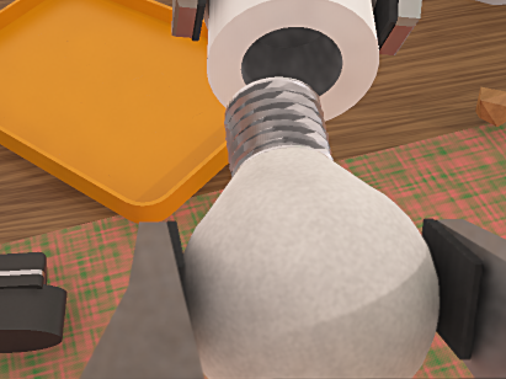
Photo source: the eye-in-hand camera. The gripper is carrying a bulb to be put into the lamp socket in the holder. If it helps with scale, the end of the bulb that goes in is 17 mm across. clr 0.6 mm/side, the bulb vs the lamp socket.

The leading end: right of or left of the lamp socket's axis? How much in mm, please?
3.8 mm left
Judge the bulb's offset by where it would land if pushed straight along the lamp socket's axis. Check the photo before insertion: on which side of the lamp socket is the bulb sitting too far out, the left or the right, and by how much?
The left, 3.8 mm
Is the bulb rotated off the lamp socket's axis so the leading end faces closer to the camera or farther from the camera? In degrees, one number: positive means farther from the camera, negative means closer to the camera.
-1.7
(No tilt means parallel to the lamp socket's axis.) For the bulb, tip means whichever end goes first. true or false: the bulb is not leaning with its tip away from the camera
true
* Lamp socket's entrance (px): (291,67)
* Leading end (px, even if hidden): (271,110)
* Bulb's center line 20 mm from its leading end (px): (286,198)
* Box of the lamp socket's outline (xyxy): [241, 26, 342, 104]
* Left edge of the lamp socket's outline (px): (241,71)
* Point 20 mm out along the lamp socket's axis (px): (295,144)
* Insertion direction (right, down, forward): [0.10, -0.77, 0.63]
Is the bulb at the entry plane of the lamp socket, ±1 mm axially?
No
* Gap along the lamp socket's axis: 12.0 mm
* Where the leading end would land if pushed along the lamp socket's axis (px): (270,66)
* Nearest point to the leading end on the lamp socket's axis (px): (293,112)
